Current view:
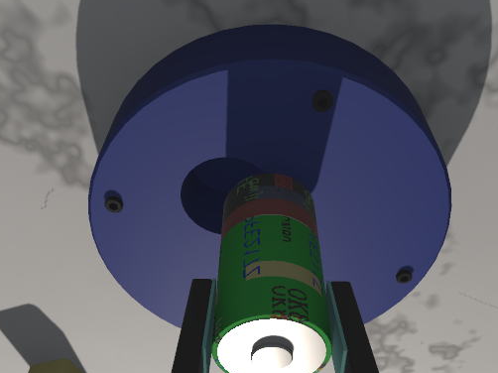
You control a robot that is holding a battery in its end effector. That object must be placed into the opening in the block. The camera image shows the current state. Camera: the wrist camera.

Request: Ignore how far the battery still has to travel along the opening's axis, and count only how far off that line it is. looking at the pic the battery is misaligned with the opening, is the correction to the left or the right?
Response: to the left
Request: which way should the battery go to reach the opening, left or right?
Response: left
